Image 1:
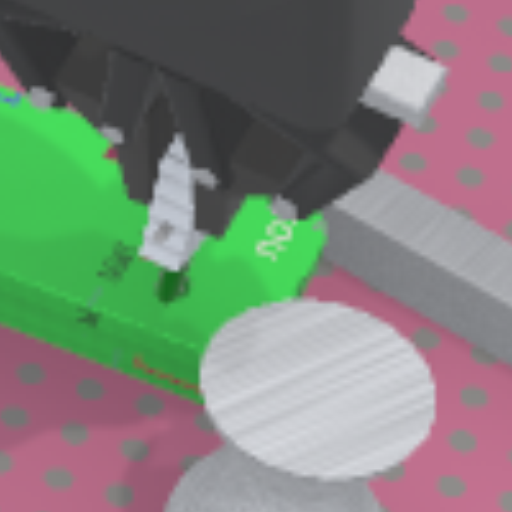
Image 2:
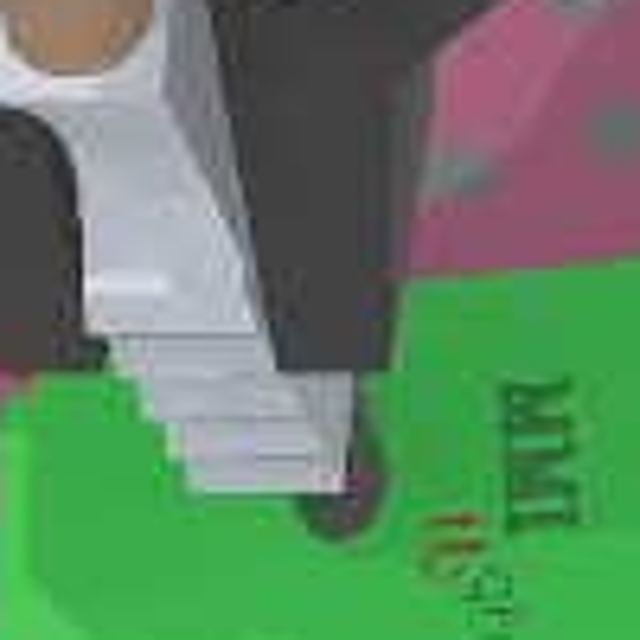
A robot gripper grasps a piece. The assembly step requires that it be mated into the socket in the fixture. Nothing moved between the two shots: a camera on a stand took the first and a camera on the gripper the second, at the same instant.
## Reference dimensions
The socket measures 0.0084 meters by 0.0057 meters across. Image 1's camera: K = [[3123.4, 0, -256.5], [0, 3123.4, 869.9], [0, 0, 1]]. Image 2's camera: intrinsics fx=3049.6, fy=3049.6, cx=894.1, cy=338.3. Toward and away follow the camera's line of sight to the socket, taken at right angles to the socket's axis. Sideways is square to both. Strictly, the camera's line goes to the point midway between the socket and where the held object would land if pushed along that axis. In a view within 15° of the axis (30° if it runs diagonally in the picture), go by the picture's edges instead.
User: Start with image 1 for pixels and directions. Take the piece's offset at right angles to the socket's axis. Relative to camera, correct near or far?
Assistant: Far
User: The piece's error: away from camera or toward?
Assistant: Toward the camera.
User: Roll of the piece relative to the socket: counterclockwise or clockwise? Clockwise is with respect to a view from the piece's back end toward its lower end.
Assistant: Clockwise
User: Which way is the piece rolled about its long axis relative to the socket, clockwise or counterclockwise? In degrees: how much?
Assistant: 6° clockwise
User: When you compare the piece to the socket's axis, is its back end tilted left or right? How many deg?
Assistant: 1° right
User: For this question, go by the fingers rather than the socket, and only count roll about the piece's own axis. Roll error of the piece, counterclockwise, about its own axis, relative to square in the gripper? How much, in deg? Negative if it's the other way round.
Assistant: 0
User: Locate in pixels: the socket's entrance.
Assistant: x=175, y=285
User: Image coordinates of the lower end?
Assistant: x=168, y=293
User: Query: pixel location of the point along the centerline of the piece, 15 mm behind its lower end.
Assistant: x=183, y=236
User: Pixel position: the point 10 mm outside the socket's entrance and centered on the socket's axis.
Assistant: x=183, y=248
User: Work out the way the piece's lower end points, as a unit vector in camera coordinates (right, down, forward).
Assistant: [-0.07, 0.57, 0.82]
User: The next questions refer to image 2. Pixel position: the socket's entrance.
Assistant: x=338, y=475
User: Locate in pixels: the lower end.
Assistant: x=338, y=429
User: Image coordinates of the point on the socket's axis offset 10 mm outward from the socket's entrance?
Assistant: x=306, y=405
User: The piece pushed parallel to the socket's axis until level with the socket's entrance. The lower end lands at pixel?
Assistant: x=339, y=431
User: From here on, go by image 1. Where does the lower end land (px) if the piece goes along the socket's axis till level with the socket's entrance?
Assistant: x=168, y=294
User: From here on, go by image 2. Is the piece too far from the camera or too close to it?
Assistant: Too far from the camera, by 3 mm.
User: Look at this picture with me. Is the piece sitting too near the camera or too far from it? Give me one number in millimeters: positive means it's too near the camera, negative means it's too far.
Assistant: -3 mm
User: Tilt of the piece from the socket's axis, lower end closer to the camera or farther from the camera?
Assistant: Farther
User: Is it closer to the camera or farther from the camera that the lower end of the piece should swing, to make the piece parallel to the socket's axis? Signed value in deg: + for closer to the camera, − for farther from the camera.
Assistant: 2
